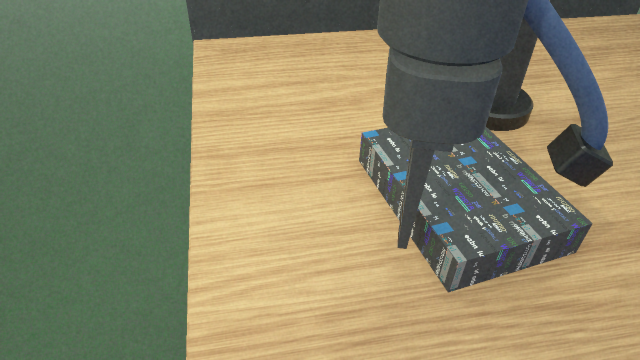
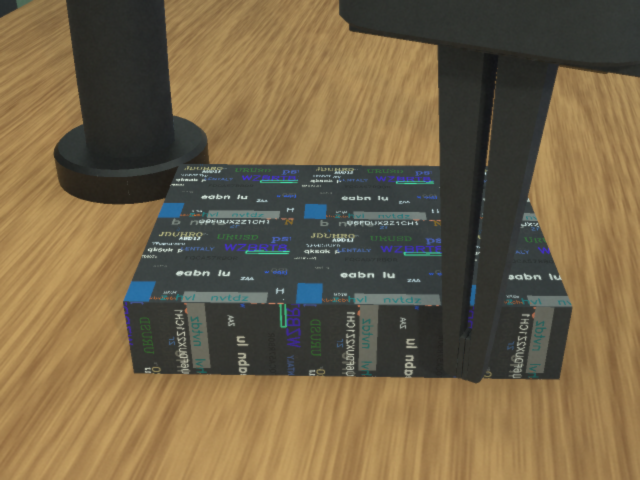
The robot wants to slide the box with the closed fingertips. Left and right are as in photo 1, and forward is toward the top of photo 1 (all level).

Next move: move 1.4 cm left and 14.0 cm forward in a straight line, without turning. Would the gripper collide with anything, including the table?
Yes
